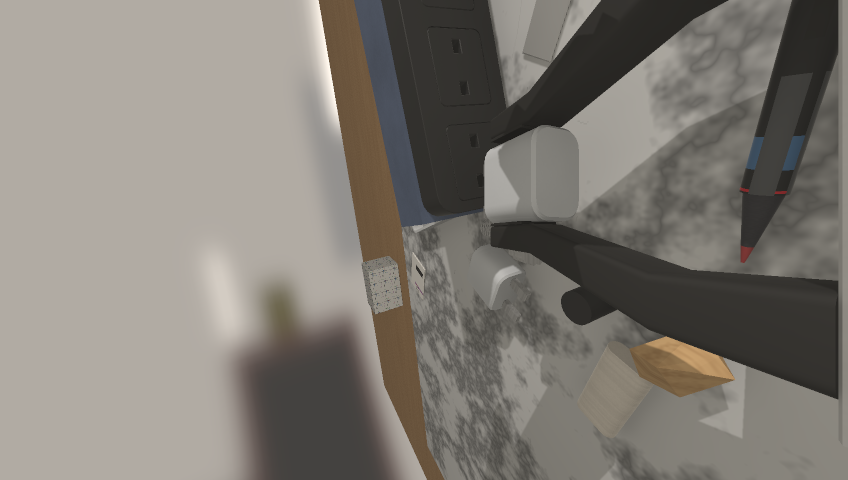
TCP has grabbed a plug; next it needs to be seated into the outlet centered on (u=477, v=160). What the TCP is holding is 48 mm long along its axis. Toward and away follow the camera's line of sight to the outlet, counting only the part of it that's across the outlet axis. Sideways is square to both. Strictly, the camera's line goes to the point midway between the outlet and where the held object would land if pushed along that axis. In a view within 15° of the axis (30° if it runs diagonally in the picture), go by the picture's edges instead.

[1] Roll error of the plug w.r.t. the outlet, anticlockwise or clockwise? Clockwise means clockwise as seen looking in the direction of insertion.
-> Clockwise

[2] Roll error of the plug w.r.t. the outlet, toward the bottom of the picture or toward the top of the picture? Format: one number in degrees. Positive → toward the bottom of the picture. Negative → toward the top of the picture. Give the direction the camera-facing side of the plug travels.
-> -13

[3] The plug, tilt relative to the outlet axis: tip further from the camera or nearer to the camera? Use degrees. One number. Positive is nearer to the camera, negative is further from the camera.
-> 0

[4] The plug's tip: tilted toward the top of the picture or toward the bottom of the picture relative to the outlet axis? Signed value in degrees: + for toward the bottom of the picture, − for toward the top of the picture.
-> 0

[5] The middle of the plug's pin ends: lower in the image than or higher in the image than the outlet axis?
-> Lower

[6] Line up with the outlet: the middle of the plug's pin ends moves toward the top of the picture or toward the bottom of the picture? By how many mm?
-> Up, 17 mm
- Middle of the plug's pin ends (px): (486, 191)
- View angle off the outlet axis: 36 degrees
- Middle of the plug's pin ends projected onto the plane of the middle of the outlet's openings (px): (479, 193)
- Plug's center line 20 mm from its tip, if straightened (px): (510, 185)
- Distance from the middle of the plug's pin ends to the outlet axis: 18 mm
